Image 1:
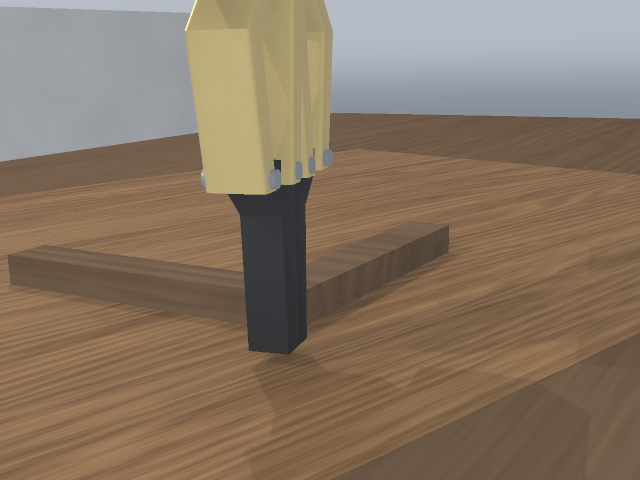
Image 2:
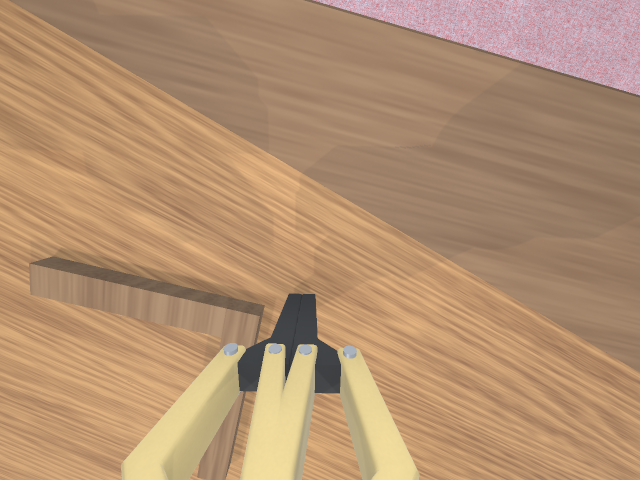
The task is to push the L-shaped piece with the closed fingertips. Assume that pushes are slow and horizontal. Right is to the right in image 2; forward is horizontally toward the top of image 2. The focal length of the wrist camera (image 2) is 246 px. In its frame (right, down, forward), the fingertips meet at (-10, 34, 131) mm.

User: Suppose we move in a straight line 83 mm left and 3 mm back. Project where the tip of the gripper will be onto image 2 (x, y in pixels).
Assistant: (148, 307)

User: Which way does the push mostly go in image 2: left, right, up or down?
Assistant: left

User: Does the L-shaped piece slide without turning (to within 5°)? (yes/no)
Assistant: no
